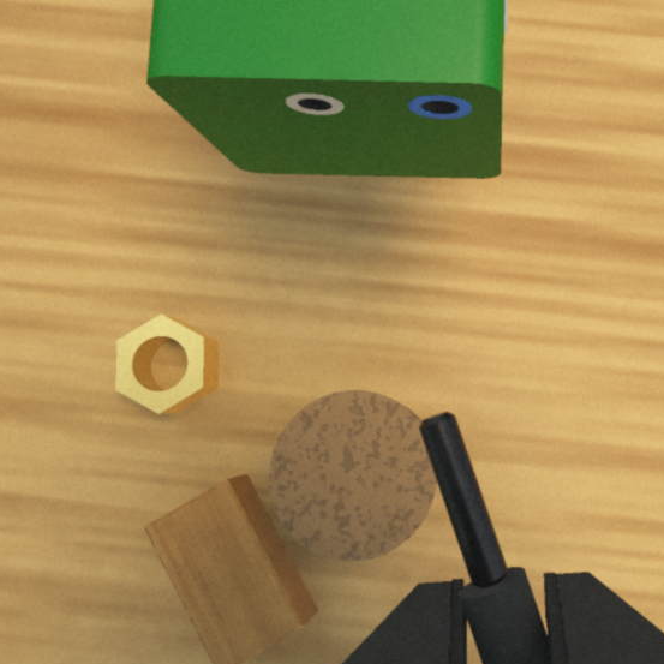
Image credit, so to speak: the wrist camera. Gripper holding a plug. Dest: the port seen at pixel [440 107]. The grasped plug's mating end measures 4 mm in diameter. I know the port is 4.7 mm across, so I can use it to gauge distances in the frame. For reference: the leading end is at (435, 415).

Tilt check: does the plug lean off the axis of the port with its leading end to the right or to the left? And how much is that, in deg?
Left, 21 degrees

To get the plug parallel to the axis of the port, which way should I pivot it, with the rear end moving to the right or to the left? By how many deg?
Left, 21 degrees

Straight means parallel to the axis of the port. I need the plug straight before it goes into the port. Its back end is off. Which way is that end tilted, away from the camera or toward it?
Away from the camera.

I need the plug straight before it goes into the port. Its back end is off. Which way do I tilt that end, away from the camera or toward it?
Toward the camera.

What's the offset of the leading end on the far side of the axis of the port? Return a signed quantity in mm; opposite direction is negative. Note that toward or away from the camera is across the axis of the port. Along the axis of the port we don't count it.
-10.5

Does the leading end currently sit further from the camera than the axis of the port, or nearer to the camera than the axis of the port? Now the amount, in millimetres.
Nearer, 10.5 mm

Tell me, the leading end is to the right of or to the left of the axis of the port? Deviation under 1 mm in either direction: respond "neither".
neither

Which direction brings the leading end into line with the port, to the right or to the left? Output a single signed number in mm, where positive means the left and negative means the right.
0.6
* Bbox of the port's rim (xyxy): [421, 100, 459, 114]
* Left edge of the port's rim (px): (421, 106)
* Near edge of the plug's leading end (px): (435, 416)
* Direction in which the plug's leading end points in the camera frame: [-0.33, -0.94, 0.04]
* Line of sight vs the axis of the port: 69 degrees
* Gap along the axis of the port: 37.3 mm
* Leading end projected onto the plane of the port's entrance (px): (446, 73)
